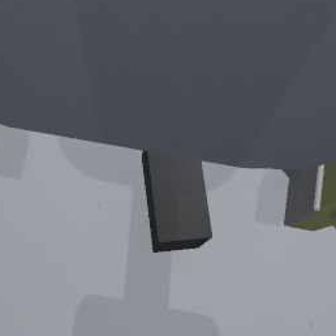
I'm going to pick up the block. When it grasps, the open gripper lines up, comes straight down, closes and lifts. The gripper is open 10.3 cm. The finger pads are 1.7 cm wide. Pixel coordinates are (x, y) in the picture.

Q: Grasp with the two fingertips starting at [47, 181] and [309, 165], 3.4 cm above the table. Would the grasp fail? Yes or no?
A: Yes
